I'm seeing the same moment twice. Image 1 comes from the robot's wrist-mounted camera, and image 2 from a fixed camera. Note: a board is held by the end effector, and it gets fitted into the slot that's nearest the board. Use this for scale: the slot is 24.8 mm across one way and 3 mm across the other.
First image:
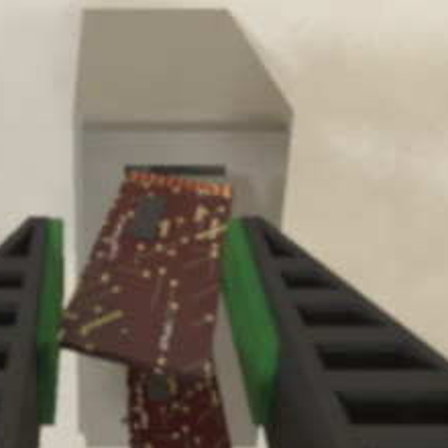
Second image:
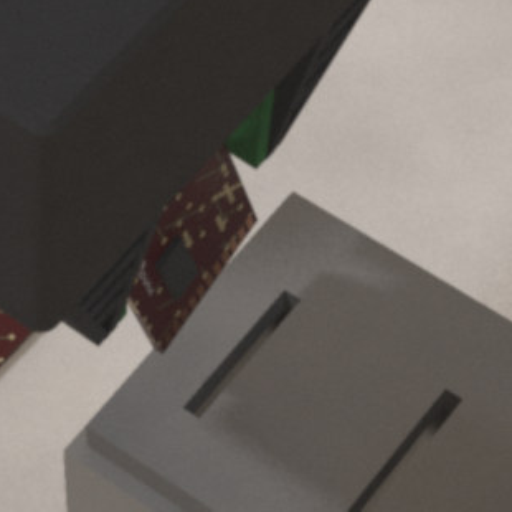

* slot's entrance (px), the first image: (175, 170)
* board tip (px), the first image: (179, 181)
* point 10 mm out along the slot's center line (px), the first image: (180, 195)
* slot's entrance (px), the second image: (242, 353)
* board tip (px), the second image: (206, 284)
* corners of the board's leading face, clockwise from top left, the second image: (249, 215), (258, 220), (163, 355), (153, 349)
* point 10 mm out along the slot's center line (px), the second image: (244, 314)
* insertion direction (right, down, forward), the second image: [0.03, 0.63, 0.78]
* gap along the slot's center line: 13 mm
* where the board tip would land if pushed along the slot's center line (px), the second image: (205, 335)
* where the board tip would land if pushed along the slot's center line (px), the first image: (172, 149)

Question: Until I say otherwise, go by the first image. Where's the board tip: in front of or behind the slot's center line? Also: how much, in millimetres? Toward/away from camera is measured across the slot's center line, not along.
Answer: in front, 6 mm

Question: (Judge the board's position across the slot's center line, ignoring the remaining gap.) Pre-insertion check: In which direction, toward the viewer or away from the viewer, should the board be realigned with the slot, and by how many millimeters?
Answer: Away from the viewer, 6 mm

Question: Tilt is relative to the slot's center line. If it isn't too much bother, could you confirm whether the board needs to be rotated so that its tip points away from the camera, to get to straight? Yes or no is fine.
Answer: No

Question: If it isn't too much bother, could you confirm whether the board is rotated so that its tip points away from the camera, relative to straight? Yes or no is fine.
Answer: Yes

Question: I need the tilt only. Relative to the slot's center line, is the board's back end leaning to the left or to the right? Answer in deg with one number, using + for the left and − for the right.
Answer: 16

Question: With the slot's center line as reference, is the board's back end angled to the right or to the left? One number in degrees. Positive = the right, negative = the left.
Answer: -16
